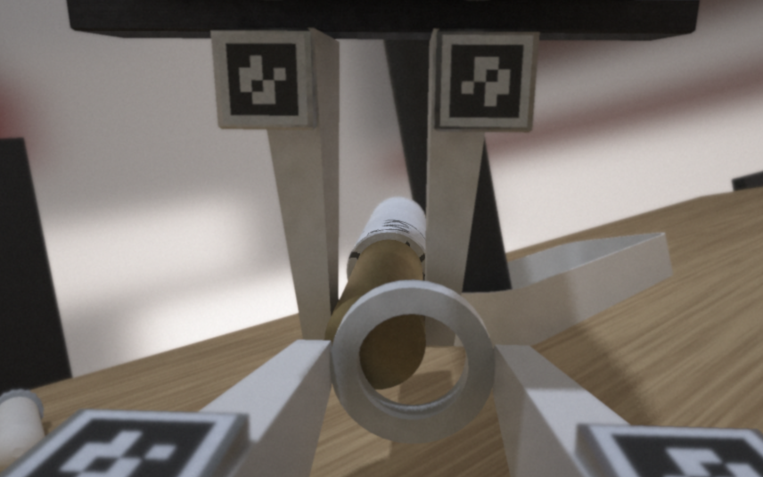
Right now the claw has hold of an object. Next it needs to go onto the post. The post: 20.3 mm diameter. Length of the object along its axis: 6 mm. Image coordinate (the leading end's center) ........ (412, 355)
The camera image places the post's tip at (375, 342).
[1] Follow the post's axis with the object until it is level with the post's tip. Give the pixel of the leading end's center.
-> (412, 352)
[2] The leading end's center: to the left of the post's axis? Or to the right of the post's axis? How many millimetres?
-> 7.6 mm right
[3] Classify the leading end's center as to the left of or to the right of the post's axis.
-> right
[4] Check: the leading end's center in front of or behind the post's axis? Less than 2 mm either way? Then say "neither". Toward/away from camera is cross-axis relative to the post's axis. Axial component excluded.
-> neither
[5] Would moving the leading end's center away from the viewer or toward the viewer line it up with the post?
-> toward
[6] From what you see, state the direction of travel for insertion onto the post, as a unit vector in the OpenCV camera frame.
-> [0.04, -0.17, 0.99]
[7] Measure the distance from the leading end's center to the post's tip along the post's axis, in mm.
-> 1.3
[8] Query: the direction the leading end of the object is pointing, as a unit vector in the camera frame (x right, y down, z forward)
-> [0.04, -0.17, 0.99]
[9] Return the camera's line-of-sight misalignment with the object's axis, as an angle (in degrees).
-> 23.2
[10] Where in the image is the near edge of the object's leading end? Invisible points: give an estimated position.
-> (420, 279)
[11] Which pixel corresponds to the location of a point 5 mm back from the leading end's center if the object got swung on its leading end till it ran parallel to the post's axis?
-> (412, 366)
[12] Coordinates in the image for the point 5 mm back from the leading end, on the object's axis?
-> (412, 366)
